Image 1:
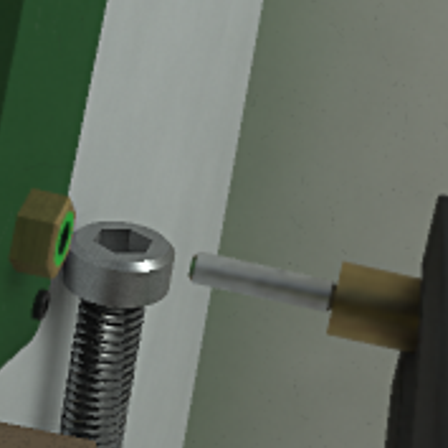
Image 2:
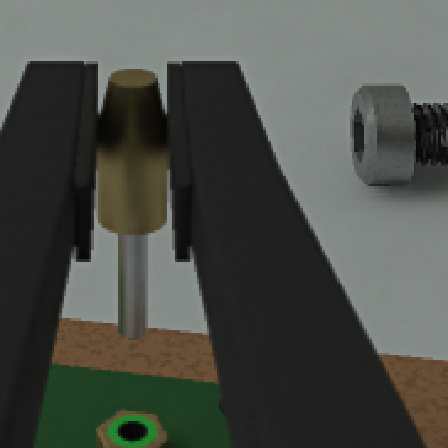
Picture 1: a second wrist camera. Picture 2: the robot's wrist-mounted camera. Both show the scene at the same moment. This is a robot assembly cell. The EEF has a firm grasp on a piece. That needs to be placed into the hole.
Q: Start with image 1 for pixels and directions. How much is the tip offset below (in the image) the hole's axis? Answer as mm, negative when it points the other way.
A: 0.0
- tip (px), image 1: (191, 266)
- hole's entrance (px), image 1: (63, 238)
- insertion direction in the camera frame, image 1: [-0.97, -0.22, -0.07]
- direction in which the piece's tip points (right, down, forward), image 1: [-0.97, -0.22, -0.06]
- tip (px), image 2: (132, 334)
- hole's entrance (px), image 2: (132, 431)
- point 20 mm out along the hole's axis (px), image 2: (132, 307)
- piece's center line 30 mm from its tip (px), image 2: (132, 135)
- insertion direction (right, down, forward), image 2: [0.00, 0.96, 0.29]
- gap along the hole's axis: 15.9 mm
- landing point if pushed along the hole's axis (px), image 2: (132, 431)
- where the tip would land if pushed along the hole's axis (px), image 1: (63, 238)
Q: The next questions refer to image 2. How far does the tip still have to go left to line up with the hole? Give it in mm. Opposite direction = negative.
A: 0.0
